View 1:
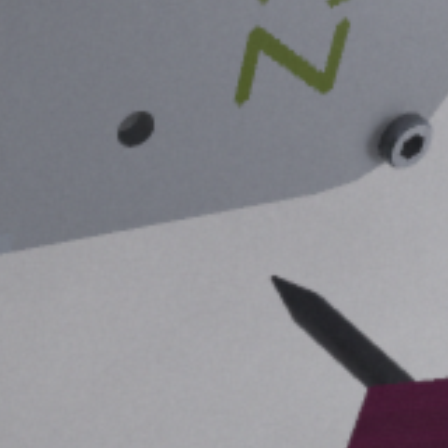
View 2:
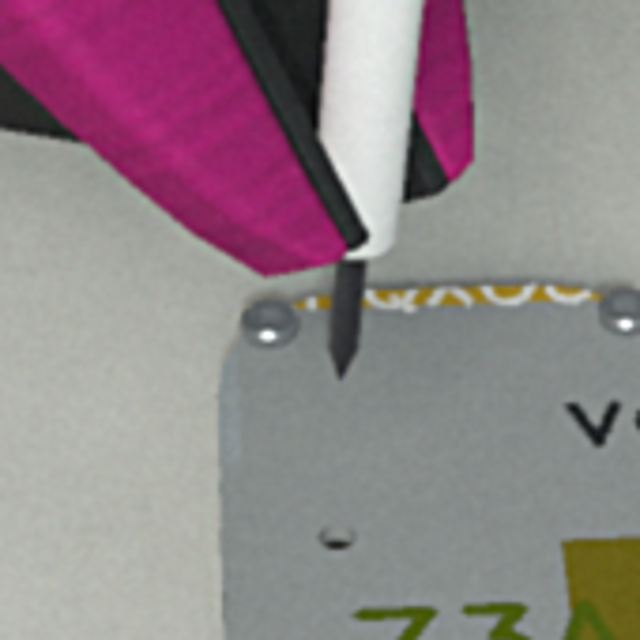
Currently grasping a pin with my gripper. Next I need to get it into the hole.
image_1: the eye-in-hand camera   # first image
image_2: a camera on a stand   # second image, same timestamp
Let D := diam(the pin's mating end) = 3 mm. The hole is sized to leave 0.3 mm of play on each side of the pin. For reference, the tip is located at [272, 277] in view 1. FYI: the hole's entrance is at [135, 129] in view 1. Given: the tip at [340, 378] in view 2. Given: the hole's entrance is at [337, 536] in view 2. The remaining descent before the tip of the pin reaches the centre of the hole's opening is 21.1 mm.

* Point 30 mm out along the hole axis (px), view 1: [334, 349]
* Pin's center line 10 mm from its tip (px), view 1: [352, 349]
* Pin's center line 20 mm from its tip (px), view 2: [354, 226]
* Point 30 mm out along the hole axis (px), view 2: [339, 307]
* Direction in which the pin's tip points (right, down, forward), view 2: [-0.14, 0.74, 0.65]
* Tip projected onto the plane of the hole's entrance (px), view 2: [338, 537]
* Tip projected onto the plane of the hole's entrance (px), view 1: [137, 127]

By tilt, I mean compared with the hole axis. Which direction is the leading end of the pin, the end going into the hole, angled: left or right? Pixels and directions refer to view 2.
left

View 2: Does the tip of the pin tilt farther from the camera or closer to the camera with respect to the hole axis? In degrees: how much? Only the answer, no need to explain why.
3° farther

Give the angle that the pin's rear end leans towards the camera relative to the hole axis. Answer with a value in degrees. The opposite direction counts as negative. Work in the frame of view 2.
+3

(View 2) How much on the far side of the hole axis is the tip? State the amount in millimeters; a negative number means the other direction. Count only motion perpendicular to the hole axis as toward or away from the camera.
-0.1
